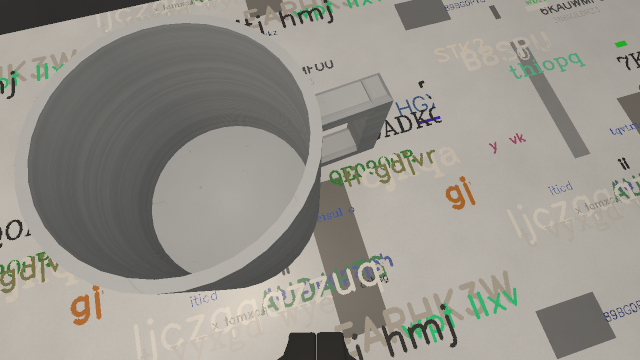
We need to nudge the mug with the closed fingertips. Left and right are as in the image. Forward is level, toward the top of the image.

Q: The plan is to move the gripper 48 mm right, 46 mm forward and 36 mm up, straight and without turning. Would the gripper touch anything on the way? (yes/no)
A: no
